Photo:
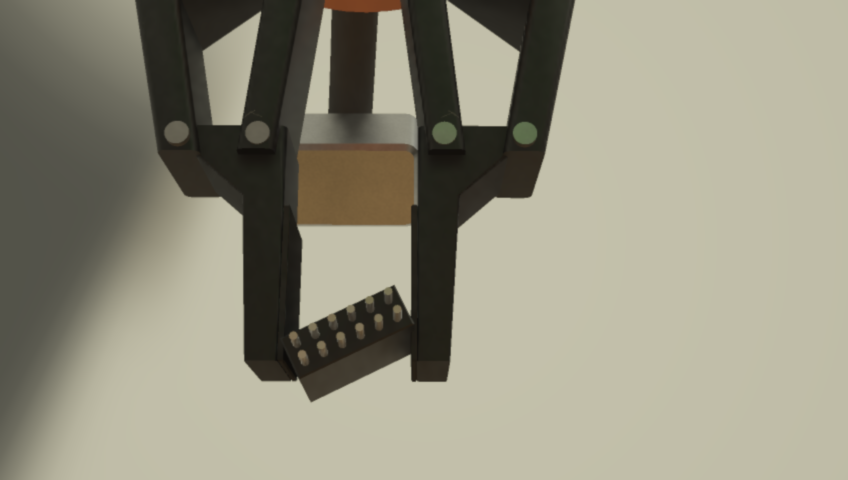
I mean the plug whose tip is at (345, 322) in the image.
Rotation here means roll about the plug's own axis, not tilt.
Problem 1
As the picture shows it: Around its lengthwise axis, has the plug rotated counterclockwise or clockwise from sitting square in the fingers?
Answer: counterclockwise

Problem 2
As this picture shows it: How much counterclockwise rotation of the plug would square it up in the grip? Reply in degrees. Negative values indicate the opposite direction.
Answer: -26.4

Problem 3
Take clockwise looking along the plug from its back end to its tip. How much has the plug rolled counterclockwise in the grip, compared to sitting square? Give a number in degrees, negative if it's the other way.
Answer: -26.4

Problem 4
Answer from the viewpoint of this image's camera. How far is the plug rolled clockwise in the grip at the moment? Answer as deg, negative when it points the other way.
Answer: -26.4
